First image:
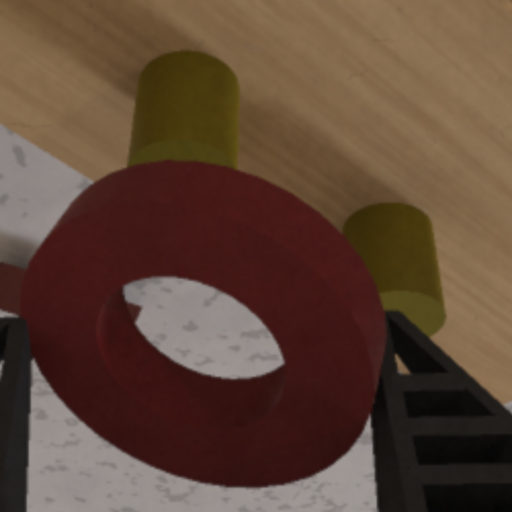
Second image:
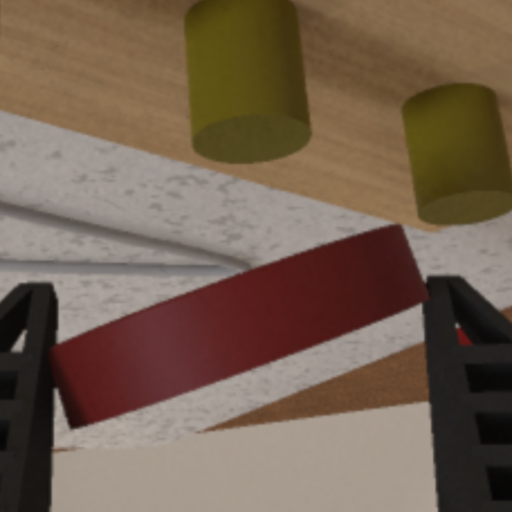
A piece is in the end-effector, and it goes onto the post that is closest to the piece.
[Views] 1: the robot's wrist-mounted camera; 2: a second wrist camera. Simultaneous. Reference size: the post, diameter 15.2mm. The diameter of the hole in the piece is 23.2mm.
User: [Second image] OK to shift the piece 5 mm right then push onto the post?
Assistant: No. Swing the piece's back end 14.9 degrees left and 14.2 degrees toward the camera, pivoting on its leading end. Then make that move, and slide it straight on.
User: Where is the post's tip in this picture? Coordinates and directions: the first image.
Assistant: [181, 178]
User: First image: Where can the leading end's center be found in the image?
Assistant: [210, 307]
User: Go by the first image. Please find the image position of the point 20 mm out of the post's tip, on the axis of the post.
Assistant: [172, 299]
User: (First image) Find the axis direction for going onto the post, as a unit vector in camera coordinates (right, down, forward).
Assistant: [0.05, -0.72, 0.69]
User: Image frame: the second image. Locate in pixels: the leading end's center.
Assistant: [225, 287]
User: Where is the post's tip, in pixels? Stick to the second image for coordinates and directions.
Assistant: [251, 140]
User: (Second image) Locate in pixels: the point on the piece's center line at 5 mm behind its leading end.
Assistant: [240, 329]
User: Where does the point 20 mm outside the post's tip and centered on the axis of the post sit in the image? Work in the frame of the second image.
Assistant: [265, 295]
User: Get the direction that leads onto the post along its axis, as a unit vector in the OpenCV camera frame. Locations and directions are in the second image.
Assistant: [-0.07, -0.89, 0.44]
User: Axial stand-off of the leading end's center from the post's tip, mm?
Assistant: 19 mm
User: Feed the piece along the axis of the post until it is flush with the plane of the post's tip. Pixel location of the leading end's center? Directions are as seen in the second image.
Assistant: [214, 135]
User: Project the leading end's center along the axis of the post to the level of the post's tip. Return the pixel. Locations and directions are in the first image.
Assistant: [215, 190]
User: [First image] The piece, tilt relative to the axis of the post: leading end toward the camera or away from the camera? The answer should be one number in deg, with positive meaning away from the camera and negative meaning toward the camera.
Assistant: 13.1
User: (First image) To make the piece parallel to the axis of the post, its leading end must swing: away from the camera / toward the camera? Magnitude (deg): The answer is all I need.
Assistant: 13.1 degrees toward
